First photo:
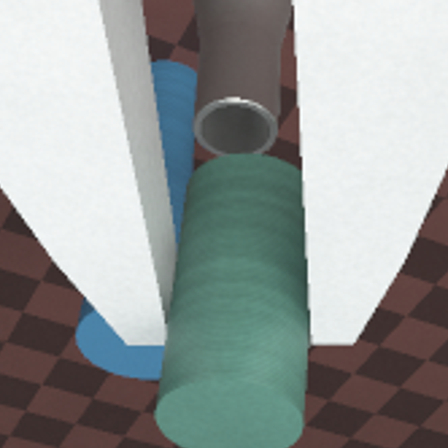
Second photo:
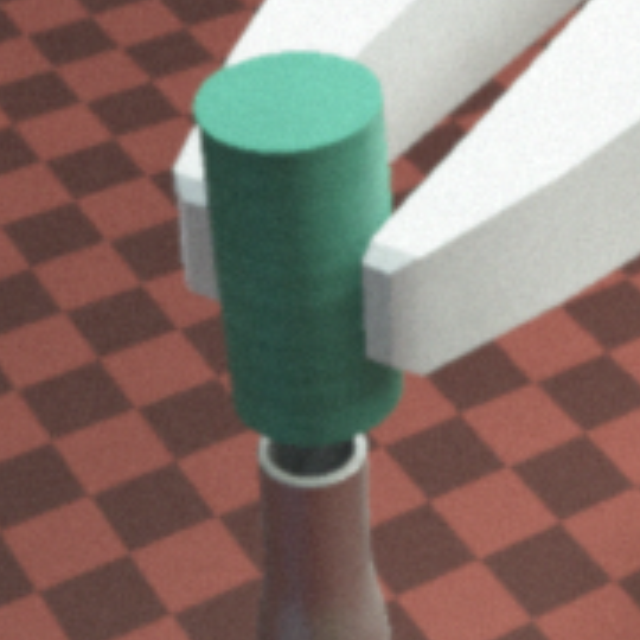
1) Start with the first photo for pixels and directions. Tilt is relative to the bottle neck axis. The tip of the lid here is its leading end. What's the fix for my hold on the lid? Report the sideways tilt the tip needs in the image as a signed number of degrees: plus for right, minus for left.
-2°
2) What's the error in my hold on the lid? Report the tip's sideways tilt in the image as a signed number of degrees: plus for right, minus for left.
2°
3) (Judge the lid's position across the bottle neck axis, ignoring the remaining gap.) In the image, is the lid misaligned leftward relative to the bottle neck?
No
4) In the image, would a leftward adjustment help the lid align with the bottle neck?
Yes
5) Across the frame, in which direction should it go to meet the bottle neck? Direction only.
left
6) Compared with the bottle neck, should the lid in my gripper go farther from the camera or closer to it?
It should go closer to the camera.
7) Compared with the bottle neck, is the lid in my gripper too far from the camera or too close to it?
It's too far from the camera.
